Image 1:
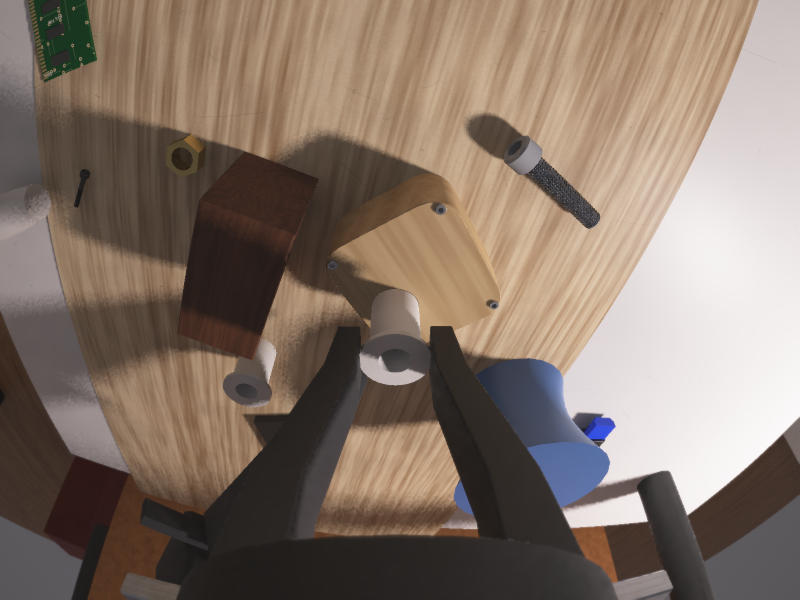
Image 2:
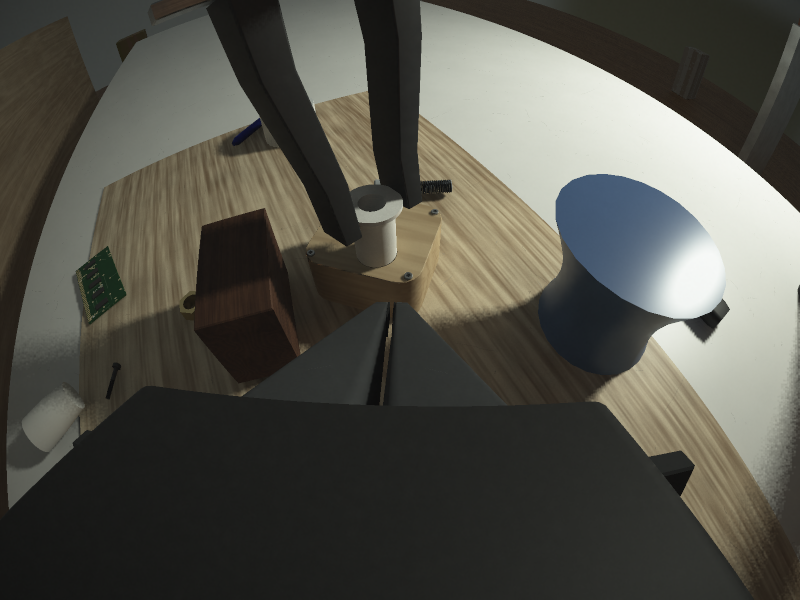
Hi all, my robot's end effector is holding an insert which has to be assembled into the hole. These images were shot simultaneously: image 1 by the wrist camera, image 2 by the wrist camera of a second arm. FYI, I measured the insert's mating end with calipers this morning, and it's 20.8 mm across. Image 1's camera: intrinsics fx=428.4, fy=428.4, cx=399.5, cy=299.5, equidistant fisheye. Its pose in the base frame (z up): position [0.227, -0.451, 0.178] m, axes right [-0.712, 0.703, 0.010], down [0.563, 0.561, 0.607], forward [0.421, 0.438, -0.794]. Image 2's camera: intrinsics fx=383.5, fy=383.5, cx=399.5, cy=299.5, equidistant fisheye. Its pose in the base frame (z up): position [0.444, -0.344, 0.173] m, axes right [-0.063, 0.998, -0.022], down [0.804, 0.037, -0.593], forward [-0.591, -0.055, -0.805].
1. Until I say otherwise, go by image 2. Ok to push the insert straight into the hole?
Yes. It's lined up and straight, so push it straight in.
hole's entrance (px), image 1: (395, 307)
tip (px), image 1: (395, 308)
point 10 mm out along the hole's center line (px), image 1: (395, 322)
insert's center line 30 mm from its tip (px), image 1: (395, 356)
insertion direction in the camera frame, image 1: [-0.01, -0.61, 0.79]
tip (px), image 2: (376, 252)
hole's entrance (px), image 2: (376, 252)
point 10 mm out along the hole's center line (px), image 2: (375, 238)
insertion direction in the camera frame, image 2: [0.02, 0.59, 0.80]
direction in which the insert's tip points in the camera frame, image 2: [0.02, 0.59, 0.80]
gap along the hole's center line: 0 mm
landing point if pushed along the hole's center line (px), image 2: (376, 252)
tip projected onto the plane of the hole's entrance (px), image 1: (395, 307)
